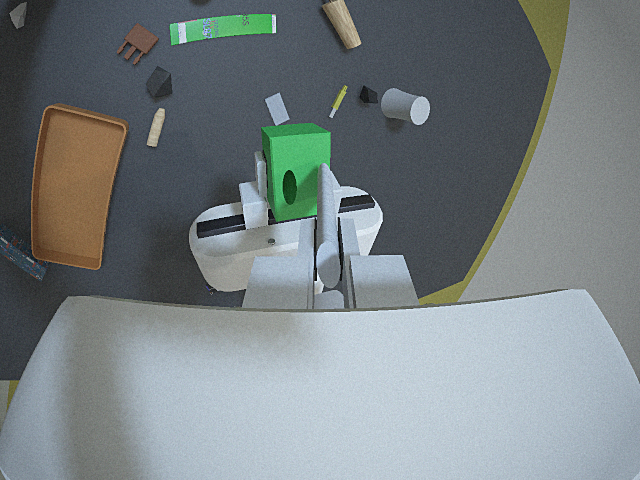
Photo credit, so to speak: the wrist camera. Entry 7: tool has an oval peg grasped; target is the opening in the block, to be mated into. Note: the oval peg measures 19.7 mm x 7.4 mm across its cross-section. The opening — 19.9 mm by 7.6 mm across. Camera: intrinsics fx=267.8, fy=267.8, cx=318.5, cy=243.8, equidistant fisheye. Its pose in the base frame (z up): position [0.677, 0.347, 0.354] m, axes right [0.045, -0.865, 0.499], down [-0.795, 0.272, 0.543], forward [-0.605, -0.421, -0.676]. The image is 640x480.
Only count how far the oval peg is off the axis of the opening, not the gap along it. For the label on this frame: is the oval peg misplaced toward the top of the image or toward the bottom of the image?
Top

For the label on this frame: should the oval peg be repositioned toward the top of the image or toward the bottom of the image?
Bottom

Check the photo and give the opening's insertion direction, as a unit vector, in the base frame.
[-0.04, -0.19, -0.98]

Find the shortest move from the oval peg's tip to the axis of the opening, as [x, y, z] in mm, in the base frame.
[-4.6, 16.8, -3.1]

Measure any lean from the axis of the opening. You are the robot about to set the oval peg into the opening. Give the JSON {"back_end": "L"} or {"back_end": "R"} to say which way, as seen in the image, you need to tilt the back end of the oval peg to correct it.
{"back_end": "R"}

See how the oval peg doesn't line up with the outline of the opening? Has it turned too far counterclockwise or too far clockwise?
counterclockwise

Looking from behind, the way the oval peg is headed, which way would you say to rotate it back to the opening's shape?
Clockwise.

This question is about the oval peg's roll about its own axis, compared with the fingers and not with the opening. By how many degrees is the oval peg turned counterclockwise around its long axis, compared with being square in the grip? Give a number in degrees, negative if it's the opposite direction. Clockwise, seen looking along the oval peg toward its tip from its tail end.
5

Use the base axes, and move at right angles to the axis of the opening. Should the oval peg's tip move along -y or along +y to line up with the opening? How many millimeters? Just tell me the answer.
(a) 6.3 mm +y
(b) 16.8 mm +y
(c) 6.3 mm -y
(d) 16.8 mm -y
b

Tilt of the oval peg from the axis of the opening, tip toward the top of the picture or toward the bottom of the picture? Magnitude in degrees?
up, 2 deg

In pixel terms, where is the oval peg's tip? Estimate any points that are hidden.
(325, 180)

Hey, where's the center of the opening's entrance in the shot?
(289, 187)

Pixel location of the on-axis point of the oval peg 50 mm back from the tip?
(327, 240)

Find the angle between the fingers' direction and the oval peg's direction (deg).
0 deg

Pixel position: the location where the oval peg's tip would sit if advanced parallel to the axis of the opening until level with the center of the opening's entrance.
(321, 176)
